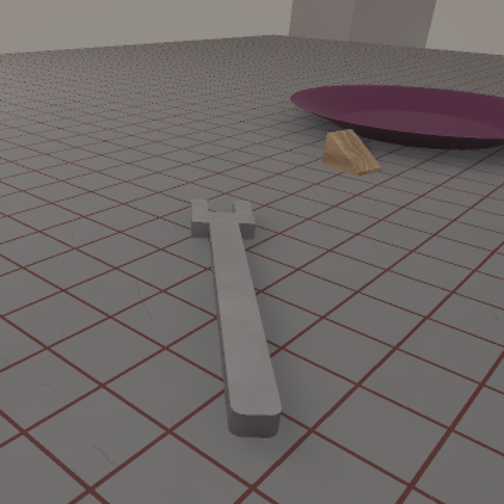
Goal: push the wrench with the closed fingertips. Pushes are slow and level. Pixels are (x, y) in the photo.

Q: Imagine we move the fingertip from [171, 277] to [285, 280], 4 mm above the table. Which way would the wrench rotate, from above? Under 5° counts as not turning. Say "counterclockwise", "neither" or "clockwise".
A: counterclockwise
